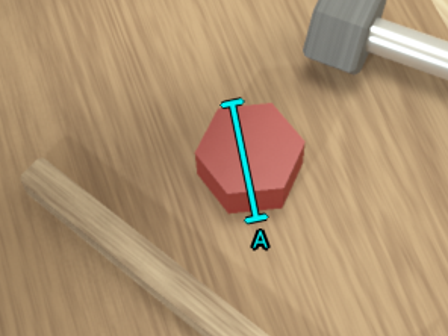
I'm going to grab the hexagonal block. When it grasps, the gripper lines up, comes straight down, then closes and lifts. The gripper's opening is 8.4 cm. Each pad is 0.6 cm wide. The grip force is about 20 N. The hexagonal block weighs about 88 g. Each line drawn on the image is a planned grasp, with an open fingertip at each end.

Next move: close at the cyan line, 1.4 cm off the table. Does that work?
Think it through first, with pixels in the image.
Open fingertips: (232, 103) and (256, 218)
Way in: clear.
The fingers overlap it by 1.7 cm from their tips.
Width at the pads: 6.0 cm
Once gripped, the pads press on it about 5° from head-on.
Weight: about 88 g
Center of mass: (250, 158), 0.4 cm horizontally from the middle of where it's gripped
The pads can hold that.
Answer: Yes.
